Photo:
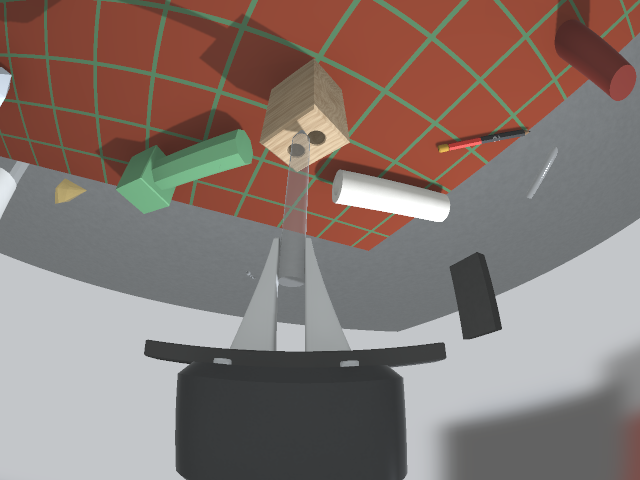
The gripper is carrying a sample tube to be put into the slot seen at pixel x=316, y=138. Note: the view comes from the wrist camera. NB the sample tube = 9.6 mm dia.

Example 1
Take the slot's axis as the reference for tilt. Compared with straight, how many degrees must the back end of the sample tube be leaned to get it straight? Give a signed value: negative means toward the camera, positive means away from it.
+2°
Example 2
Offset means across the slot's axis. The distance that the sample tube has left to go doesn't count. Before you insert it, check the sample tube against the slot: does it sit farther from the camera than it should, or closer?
Closer
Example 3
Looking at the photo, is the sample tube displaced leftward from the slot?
Yes
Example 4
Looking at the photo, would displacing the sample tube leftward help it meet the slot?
No
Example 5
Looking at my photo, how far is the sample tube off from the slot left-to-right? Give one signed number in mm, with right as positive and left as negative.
-8 mm
